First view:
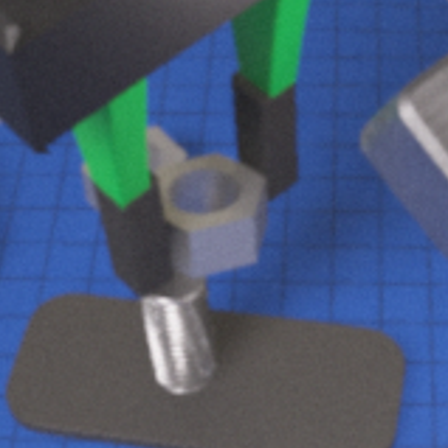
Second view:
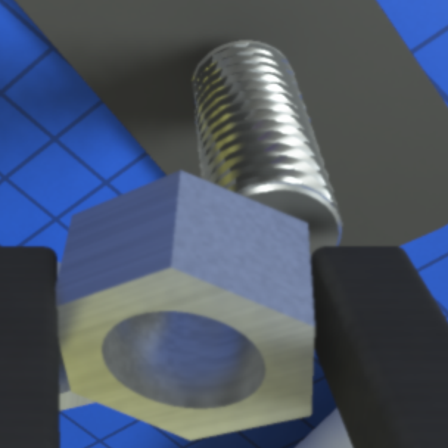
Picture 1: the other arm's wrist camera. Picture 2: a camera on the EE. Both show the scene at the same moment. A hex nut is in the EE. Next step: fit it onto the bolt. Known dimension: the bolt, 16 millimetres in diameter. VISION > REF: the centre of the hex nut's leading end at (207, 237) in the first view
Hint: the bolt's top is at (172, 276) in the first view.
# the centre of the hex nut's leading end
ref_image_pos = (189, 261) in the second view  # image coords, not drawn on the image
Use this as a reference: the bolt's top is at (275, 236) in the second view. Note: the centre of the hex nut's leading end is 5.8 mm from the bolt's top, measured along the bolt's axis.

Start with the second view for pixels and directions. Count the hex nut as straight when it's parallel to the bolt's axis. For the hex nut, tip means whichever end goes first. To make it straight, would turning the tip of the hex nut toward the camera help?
No
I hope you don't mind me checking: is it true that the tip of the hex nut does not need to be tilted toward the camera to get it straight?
Yes
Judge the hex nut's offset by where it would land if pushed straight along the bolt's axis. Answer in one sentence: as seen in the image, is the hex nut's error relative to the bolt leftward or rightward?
Its error is leftward.
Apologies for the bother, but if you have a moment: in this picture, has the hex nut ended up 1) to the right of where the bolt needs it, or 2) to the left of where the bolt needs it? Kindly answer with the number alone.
2
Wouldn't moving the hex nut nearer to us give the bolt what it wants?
No
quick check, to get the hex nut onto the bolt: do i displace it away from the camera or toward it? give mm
away from the camera, 2.8 mm
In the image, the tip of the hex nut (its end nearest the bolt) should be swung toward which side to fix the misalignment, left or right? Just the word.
left
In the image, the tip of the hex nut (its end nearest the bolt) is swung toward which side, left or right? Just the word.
right
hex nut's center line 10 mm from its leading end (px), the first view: (205, 203)
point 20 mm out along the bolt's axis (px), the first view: (165, 218)
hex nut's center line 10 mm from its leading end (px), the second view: (183, 333)
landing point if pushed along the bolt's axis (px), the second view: (186, 228)
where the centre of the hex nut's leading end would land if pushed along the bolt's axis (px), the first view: (209, 253)
